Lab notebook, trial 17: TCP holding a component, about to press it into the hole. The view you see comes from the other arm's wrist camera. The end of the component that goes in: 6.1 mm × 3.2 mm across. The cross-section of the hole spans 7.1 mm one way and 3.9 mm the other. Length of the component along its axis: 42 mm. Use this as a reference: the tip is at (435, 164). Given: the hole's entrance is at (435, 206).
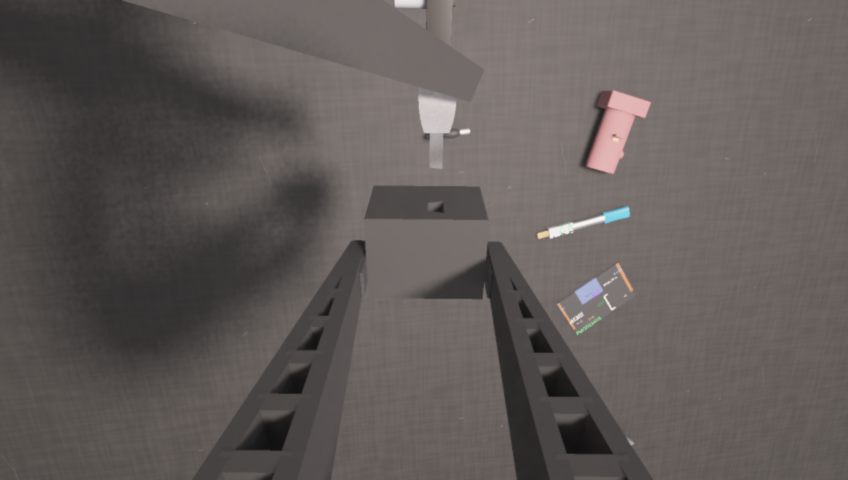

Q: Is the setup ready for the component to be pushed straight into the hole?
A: Yes. It's lined up and straight, so push it straight in.
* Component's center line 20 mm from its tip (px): (437, 83)
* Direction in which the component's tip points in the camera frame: [-0.01, 0.88, 0.47]
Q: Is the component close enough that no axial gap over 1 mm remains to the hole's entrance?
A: No
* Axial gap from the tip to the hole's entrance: 12 mm
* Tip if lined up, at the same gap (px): (436, 165)
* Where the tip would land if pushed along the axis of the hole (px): (434, 206)
